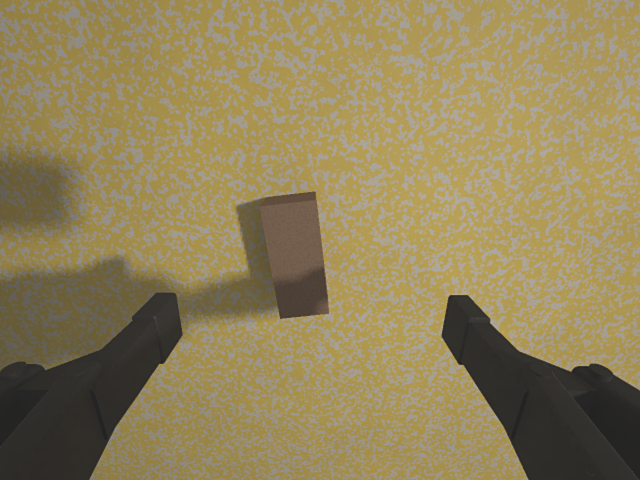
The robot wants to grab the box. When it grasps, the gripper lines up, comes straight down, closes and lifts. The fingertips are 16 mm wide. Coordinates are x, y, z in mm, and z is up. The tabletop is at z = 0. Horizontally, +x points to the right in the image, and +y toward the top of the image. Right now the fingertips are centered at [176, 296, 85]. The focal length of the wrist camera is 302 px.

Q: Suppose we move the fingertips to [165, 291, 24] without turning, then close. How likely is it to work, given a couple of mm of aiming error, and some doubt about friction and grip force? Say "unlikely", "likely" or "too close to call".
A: too close to call

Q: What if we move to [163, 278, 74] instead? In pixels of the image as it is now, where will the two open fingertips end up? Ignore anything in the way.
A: [166, 336] and [398, 338]

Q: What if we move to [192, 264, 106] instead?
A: [216, 427] and [502, 426]

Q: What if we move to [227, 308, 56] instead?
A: [317, 253] and [534, 255]

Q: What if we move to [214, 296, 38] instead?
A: [292, 263] and [482, 265]
